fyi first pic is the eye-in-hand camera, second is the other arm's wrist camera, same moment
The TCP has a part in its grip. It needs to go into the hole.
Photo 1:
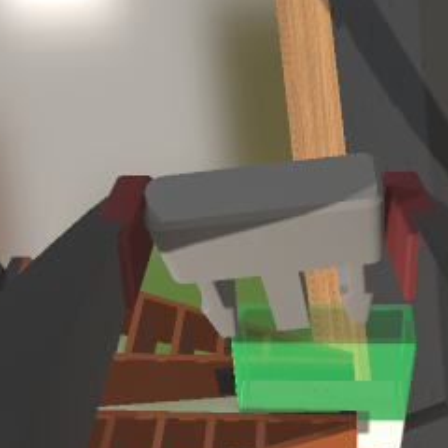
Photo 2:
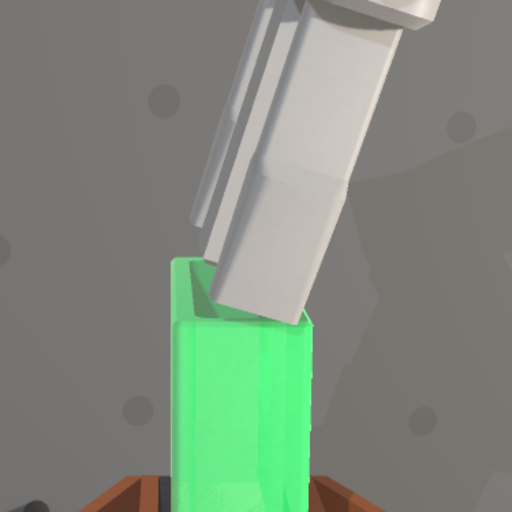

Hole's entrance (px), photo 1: [323, 322]
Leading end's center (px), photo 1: [293, 313]
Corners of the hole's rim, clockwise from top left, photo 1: [244, 308], [403, 309], [406, 337], [241, 336]
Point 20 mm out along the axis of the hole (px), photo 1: [325, 250]
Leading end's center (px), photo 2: [237, 265]
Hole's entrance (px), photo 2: [232, 285]
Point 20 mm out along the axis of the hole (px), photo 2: [234, 75]
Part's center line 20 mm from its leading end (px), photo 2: [309, 53]
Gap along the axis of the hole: 2.9 mm
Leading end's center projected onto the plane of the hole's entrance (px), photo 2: [237, 296]
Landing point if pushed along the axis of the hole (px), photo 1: [293, 323]
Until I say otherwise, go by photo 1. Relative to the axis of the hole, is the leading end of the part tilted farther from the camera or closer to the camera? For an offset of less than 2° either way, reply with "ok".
Farther
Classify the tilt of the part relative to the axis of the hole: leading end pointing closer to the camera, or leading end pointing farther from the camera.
Farther
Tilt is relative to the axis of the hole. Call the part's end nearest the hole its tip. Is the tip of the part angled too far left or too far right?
Too far right
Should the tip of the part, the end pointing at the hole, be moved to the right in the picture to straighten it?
No
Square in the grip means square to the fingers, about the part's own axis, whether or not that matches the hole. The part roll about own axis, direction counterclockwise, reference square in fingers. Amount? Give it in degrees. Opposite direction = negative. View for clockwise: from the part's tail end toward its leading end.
+1
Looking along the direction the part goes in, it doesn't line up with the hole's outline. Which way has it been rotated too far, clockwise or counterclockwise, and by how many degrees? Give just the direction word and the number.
counterclockwise 4
